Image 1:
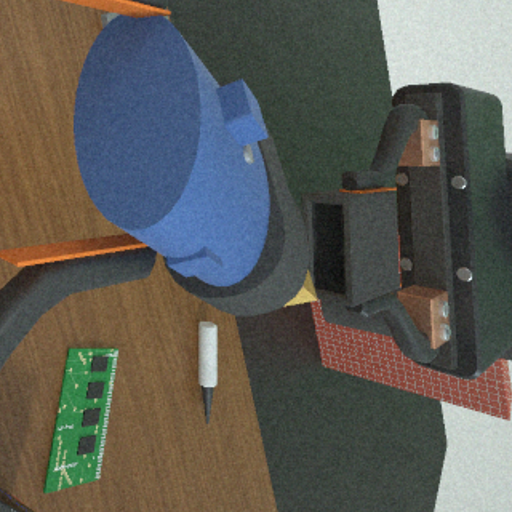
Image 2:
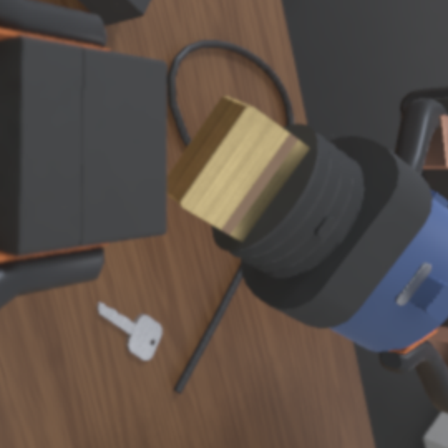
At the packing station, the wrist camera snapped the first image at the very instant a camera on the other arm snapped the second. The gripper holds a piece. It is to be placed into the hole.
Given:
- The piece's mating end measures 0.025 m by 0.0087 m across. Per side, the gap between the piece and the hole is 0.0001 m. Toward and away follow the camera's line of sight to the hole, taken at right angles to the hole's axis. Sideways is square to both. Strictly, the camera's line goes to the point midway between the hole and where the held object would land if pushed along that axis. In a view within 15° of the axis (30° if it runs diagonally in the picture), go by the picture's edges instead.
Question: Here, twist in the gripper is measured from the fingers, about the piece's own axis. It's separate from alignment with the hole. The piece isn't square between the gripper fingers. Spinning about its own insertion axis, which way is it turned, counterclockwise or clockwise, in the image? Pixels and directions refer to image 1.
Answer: counterclockwise
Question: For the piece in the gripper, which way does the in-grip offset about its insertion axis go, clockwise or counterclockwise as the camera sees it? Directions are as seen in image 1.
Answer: counterclockwise
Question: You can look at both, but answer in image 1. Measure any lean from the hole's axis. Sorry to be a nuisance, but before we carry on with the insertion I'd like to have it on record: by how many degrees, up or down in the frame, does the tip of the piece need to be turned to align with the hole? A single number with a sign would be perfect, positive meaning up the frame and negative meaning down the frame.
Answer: +19°
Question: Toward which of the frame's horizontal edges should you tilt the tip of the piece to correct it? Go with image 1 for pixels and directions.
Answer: Toward the top edge
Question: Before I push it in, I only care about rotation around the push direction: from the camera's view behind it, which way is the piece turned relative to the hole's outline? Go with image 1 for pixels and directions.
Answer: Counterclockwise
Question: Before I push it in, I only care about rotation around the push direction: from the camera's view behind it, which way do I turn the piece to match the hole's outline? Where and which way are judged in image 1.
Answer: Clockwise
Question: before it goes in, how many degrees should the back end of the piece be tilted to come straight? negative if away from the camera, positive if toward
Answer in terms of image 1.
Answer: -21°
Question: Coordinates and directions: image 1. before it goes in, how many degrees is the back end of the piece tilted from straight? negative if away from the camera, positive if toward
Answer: +21°
